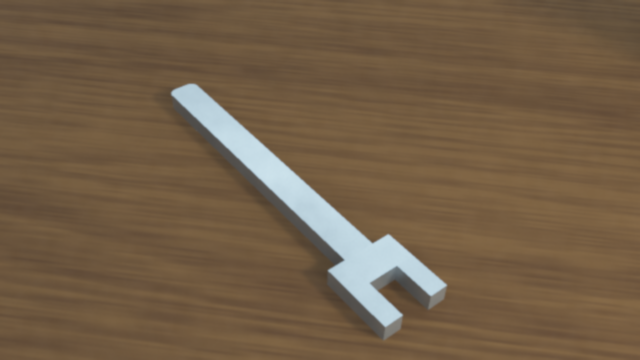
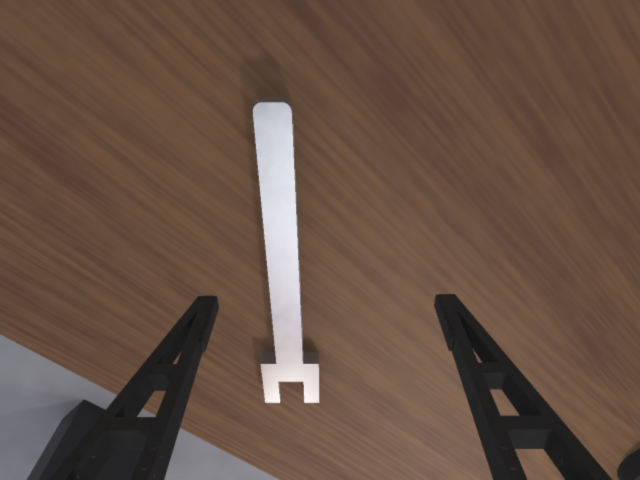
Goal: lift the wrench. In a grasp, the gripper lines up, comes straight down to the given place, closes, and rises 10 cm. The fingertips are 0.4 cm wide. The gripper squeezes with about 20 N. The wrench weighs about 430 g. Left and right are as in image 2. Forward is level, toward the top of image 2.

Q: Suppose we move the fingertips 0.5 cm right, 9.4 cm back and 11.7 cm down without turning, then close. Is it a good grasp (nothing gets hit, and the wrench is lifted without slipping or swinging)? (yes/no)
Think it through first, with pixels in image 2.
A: Open fingertips: [283, 293] and [380, 292]
Their height above the table: 0.6 cm
Way in: a finger hits the wrench at [282, 295].
Answer: no

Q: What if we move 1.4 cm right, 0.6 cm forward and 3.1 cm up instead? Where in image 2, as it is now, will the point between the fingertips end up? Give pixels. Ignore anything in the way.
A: [391, 373]
